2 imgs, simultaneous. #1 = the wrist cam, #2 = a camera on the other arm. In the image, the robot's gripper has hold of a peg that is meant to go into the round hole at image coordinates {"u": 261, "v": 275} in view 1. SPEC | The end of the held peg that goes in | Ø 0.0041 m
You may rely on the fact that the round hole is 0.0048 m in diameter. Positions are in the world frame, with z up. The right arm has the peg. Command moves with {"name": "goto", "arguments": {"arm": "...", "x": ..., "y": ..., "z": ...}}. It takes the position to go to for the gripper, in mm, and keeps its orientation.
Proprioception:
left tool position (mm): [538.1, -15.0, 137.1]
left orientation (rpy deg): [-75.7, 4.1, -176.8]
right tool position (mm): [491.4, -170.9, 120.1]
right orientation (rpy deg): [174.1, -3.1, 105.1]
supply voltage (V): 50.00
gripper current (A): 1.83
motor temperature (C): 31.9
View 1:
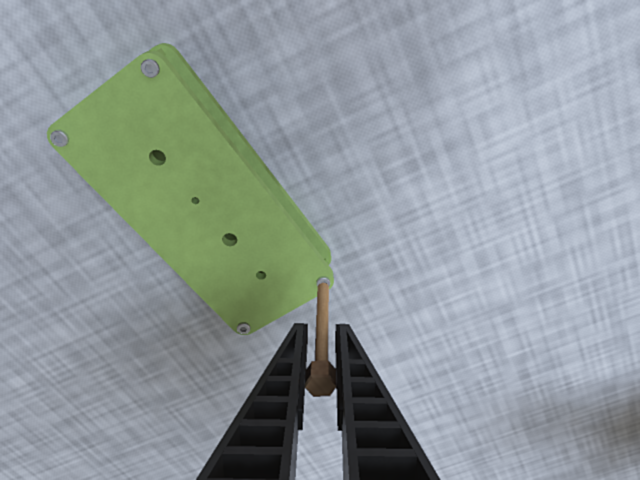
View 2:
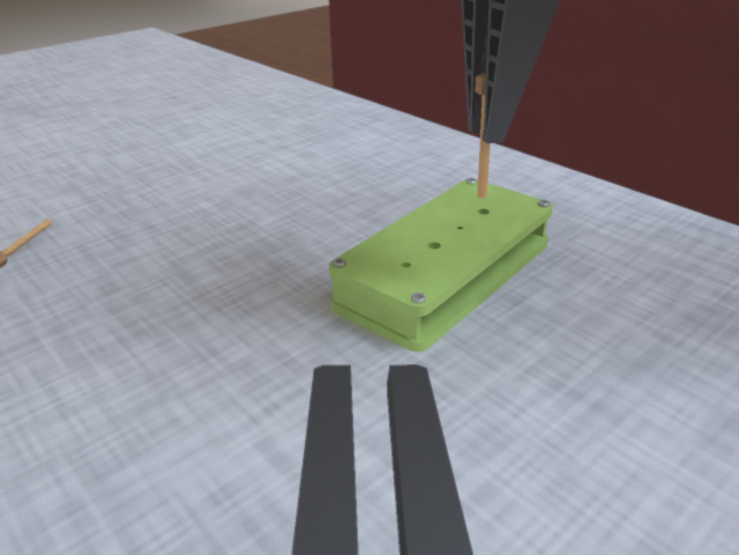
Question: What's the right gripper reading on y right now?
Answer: -170.9
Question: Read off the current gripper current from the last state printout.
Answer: 1.83 A
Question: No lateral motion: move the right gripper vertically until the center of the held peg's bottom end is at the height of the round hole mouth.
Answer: {"name": "goto", "arguments": {"arm": "right", "x": 491.4, "y": -170.9, "z": 75.8}}
